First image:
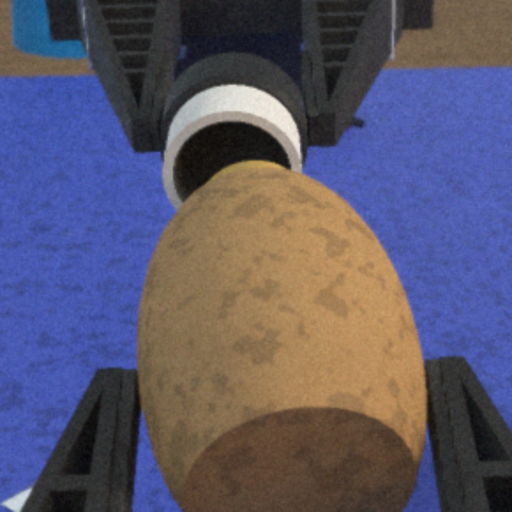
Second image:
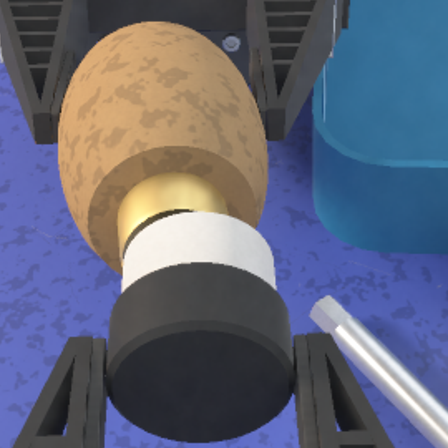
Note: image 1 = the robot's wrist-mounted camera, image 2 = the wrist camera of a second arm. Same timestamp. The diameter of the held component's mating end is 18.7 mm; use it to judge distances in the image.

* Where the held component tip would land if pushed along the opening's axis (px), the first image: (252,189)
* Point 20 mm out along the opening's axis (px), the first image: (230,234)

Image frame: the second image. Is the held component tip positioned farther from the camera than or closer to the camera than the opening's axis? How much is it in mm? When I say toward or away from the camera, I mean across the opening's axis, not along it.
Farther, 2.8 mm

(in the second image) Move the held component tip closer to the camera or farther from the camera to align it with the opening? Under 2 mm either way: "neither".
Closer
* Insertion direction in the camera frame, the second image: [0.01, 0.70, -0.72]
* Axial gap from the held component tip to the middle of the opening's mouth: 6.0 mm
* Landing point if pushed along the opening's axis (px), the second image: (178,281)
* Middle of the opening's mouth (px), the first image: (232,175)

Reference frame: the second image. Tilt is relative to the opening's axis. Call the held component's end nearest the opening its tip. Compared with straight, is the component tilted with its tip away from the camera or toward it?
It's tilted with its tip toward the camera.

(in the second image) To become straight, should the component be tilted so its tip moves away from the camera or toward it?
It should be tilted so its tip moves away from the camera.
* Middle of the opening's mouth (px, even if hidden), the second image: (198,268)
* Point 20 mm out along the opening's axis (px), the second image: (197,185)
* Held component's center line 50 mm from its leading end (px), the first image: (290,431)
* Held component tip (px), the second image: (178,255)

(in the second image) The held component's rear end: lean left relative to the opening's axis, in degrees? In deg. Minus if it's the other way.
5

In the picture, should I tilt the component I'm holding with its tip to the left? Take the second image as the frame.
Yes

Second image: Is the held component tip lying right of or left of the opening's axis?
Left
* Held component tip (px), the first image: (252,206)

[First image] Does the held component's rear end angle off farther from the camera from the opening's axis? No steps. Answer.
Yes

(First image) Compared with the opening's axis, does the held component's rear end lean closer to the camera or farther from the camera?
Farther

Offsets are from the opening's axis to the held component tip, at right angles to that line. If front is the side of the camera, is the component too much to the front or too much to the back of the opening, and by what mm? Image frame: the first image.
Too much to the back, 2.5 mm.
